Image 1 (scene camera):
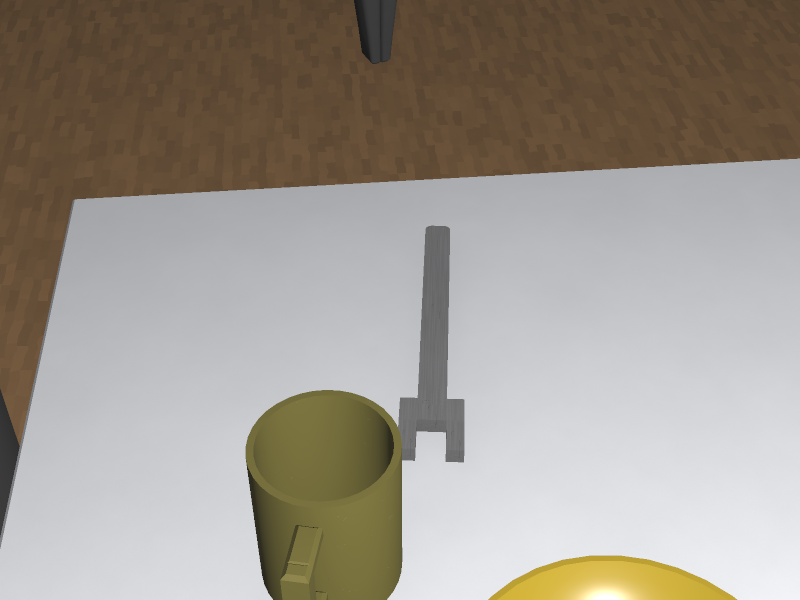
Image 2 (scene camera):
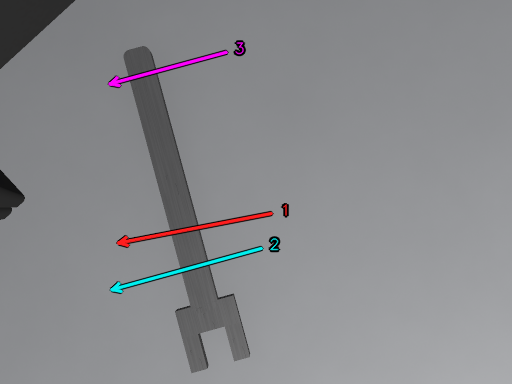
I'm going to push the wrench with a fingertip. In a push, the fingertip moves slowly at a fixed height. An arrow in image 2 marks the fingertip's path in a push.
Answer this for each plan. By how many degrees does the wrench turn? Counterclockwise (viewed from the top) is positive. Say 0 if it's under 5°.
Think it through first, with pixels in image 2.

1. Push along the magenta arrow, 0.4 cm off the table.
Center of mass: [182, 219]
Path: [226, 52] to [110, 83]
Looking along the push, its line passes 9.2 cm right of the center of mass.
Pushing on the right turns it counterclockwise.
Answer: 15
